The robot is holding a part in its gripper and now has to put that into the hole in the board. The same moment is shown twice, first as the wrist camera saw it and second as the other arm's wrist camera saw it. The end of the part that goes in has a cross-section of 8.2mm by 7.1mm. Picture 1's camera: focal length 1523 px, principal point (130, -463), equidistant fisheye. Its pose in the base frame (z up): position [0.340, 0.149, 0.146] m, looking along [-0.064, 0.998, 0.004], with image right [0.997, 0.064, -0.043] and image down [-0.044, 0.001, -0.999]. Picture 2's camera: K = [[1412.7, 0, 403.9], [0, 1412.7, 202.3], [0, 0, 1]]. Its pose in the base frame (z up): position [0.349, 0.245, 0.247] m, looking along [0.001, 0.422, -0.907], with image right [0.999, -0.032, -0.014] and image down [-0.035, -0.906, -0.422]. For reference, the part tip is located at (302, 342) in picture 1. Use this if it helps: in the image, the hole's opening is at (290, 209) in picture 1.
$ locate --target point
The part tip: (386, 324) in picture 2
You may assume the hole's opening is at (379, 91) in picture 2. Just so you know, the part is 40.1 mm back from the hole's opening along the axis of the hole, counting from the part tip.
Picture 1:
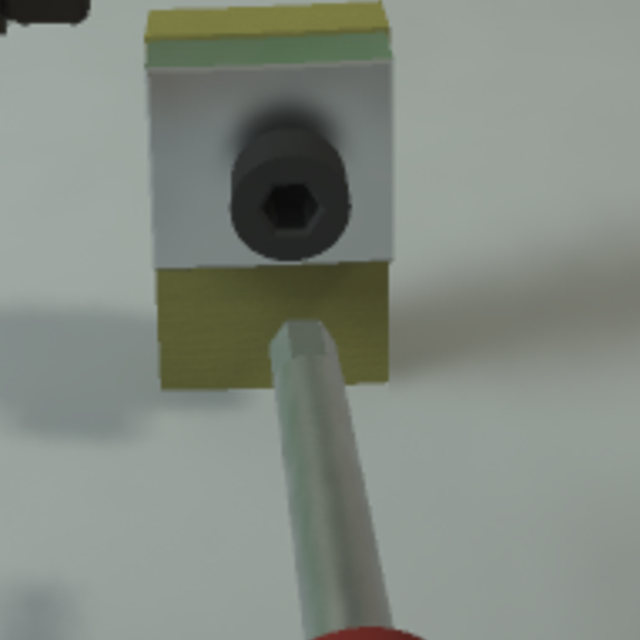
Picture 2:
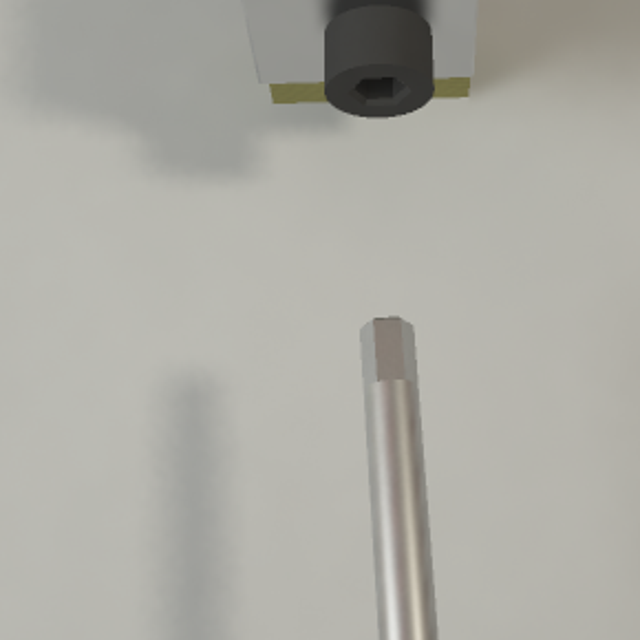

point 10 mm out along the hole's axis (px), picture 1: (293, 238)
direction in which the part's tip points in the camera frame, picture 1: [0.02, 0.00, 1.00]
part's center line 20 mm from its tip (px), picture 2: (395, 454)
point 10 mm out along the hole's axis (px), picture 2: (380, 146)
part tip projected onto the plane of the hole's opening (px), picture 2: (380, 91)
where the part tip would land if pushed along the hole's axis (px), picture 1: (291, 209)
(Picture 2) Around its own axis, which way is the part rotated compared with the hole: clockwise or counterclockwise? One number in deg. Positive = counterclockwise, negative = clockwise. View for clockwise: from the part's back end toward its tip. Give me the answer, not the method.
-2
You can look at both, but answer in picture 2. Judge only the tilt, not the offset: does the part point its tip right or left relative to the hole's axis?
left
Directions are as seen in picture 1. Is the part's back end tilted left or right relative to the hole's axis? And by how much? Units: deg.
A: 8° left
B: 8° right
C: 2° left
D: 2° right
D
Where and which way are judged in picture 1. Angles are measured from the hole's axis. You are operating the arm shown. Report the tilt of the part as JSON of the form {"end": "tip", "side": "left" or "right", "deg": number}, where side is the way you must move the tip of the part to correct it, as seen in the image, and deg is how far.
{"end": "tip", "side": "right", "deg": 2}
